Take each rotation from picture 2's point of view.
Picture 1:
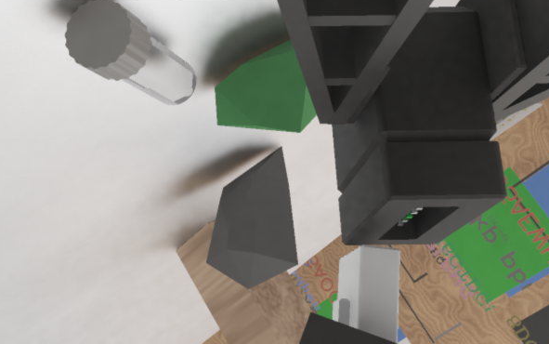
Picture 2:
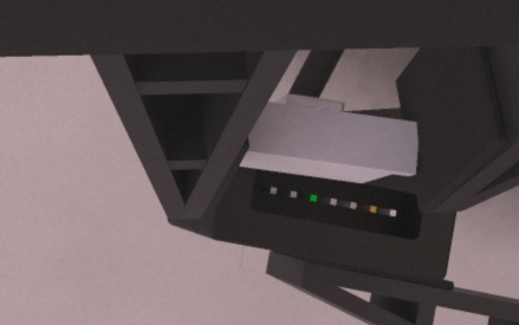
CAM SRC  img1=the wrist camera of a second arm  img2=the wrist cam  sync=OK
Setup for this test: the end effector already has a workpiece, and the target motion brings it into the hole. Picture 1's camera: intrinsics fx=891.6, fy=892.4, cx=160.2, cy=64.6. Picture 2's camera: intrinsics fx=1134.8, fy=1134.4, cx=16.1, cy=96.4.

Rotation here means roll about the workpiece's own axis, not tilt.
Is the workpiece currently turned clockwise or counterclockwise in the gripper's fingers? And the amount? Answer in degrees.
9° clockwise

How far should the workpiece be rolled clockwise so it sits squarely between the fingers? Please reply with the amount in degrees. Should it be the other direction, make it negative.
-9
